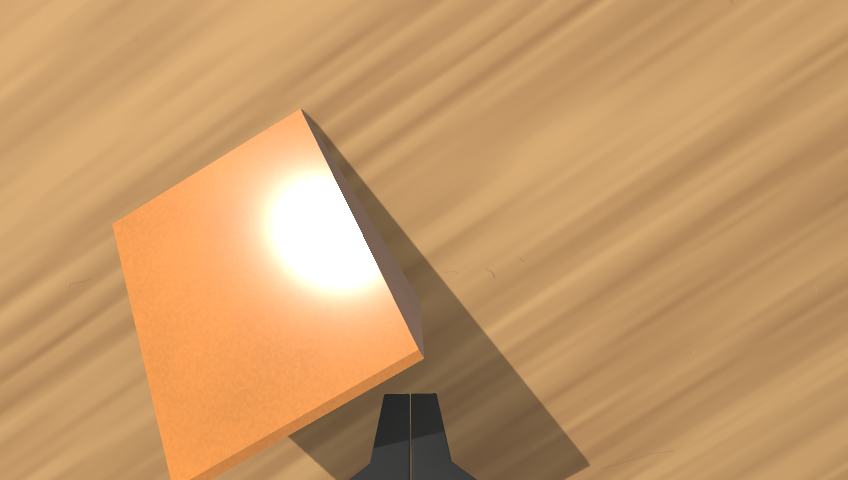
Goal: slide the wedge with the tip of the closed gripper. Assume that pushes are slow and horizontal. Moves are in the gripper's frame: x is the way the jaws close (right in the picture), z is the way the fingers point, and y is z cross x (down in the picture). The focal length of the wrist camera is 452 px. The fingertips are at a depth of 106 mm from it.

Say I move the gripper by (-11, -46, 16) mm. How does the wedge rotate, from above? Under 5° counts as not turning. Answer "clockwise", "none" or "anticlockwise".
anticlockwise

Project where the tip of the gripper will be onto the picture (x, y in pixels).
(360, 207)

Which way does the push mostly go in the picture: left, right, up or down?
up

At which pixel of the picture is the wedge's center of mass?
(276, 302)

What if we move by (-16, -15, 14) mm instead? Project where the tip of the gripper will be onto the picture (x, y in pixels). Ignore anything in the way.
(345, 325)

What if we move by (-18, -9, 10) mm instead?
(337, 353)
